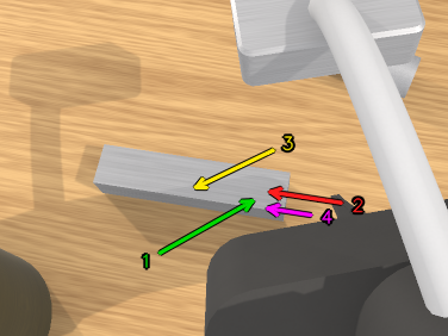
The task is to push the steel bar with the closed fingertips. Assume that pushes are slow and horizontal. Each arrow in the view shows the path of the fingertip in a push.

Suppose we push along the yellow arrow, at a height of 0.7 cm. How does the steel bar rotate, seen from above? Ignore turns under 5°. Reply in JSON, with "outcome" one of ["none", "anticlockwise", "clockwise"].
{"outcome": "clockwise"}
